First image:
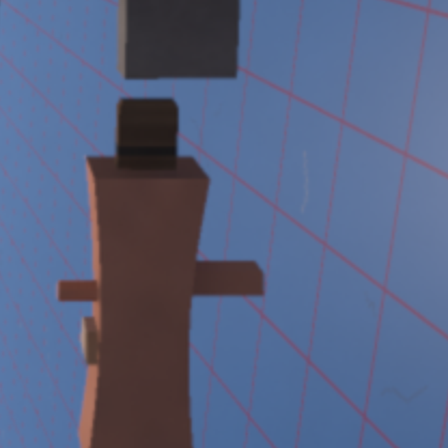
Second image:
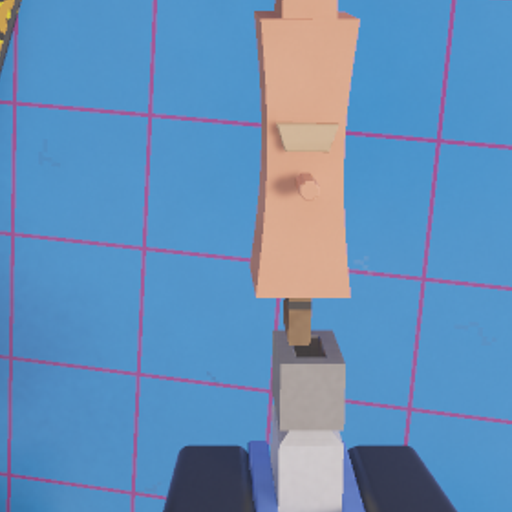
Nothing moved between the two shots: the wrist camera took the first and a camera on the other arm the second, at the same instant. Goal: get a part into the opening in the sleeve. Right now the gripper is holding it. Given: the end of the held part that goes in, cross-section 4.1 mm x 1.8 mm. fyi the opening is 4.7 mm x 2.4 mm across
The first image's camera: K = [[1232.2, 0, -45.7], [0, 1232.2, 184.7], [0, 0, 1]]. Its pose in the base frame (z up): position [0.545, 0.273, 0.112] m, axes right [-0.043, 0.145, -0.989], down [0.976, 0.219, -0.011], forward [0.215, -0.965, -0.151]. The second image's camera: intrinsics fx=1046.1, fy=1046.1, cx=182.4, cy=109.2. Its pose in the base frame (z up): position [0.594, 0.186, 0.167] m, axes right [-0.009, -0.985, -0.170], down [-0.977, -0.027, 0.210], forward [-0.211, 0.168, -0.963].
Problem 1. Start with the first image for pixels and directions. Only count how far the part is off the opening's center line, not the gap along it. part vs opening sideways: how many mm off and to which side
1.8 mm, left
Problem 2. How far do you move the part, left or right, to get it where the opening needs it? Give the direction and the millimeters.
1.8 mm right
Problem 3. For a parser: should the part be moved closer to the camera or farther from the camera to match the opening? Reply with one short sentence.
It should be moved farther from the camera.
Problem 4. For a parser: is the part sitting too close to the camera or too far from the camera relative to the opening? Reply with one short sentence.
It is too close to the camera.
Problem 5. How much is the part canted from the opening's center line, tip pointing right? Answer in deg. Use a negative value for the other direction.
1
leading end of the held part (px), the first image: (147, 99)
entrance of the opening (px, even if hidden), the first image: (175, 73)
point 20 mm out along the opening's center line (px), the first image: (167, 342)
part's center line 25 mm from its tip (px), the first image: (135, 431)
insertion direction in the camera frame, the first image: [-0.01, -0.97, -0.22]
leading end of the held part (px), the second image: (296, 337)
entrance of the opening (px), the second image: (307, 346)
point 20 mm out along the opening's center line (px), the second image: (312, 115)
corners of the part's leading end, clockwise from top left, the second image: (284, 328), (303, 328), (308, 345), (289, 345)
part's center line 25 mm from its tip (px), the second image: (303, 37)
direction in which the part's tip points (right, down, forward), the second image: [0.00, 0.99, 0.17]
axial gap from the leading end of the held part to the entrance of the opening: 1.6 mm
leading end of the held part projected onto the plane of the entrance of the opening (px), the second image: (296, 355)
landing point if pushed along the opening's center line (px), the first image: (148, 76)
